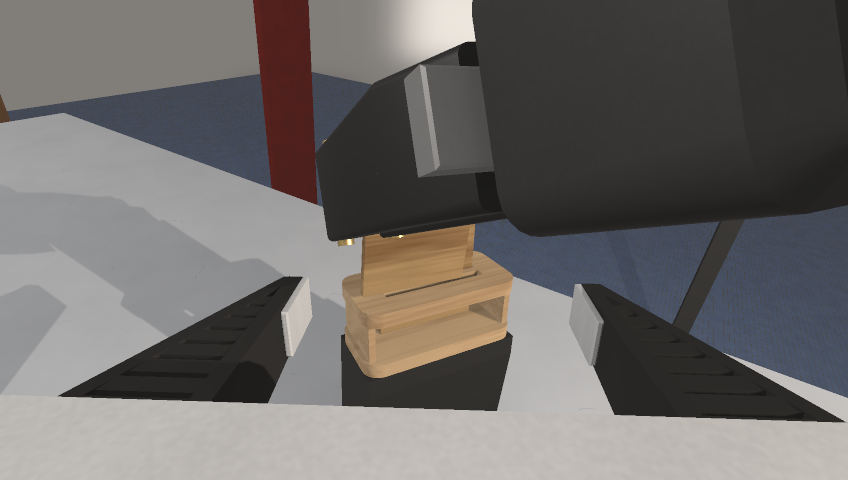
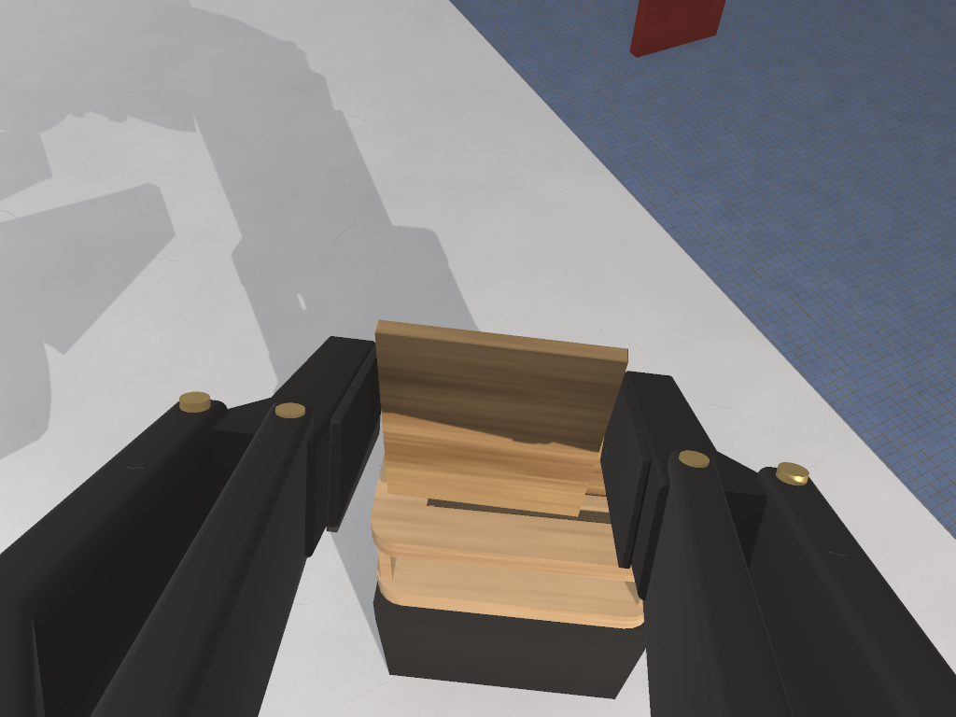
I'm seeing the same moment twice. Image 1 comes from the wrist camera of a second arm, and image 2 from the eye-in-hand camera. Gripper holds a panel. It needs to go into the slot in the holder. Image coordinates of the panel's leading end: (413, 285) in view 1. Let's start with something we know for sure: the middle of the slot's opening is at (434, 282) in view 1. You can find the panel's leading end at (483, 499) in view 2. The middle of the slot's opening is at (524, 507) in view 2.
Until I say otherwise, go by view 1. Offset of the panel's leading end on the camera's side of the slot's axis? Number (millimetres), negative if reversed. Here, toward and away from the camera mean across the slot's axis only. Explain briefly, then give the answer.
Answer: View 1: leading end at (413, 285), slot at (434, 282)
View 2: leading end at (483, 499), slot at (524, 507)
Let g be the gap along the axis, d the offset away from view 1's camera, and s the offset to the right in view 1
s ≈ -9.6 mm
In view 1 it looks -1.4 mm out along the axis: 0.87 g + 0.49 d + 0.01 s = -1.4
In view 2 it looks 0.6 mm out along the axis: 0.56 g + 0.75 d - 0.35 s = 0.6
Solving: g = 1.0 mm, d = -4.4 mm
Final answer: 4.4
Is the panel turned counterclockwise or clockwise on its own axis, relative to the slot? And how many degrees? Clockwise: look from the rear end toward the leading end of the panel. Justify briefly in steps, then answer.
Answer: Across its leading end, its midline runs from (361, 295) to (459, 275)
Matched to the slot, that would run from (361, 295) to (459, 275)
So it's rolled about 0°
Final answer: 0°
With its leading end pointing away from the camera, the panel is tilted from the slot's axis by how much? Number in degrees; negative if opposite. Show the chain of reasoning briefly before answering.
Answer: If it were straight, the panel would be seen about 60° from end-on
It's seen about 56° from end-on
Its rear end leans 60 - 56 = 4° toward the camera, so its leading end points away from the camera
Final answer: 4
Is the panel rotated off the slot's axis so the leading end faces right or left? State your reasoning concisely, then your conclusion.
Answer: Leading end at (413, 285)
20 mm back along its center line: (417, 245)
If it were straight, that would be at (414, 244)
The difference has a component of 3.5 px right
At about 2.36 px/mm, that's 3.5 / 2.36 = 1.5 mm
Its rear end leans asin(1.5 / 20) = 4° that way, so its leading end points left
Final answer: left
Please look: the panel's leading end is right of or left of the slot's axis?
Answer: left
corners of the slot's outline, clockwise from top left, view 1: (382, 292), (477, 269), (483, 273), (386, 297)
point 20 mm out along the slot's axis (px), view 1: (436, 242)
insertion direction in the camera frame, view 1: [-0.02, 0.91, 0.41]
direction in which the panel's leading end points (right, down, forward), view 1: [-0.10, 0.88, 0.47]
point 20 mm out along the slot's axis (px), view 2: (530, 459)
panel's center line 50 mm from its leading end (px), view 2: (497, 380)
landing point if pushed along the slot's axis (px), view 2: (483, 501)
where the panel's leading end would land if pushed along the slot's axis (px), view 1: (413, 287)
